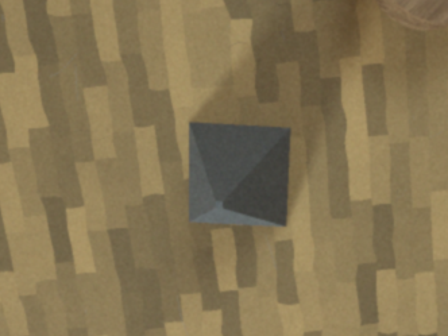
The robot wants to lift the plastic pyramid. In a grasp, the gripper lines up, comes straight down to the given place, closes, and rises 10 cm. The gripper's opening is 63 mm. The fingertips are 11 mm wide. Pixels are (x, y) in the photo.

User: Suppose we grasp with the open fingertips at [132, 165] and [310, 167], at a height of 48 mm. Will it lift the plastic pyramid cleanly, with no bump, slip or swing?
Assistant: Yes
